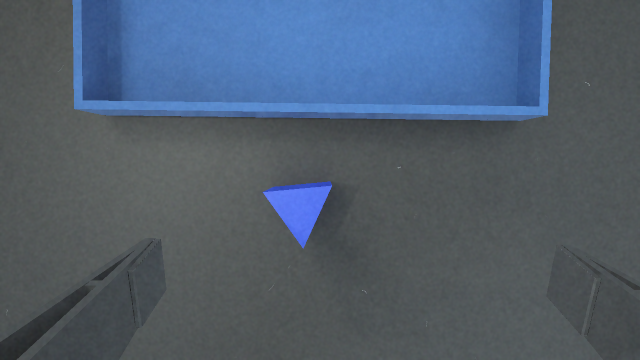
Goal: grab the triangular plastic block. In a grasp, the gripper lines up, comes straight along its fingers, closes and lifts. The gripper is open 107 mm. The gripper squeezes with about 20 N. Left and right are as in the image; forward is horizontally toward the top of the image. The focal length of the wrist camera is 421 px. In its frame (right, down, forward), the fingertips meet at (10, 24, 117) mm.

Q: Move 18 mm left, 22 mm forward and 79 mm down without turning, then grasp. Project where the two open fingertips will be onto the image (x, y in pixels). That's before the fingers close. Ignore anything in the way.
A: (189, 176) and (420, 180)

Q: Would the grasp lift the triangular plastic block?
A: Yes.
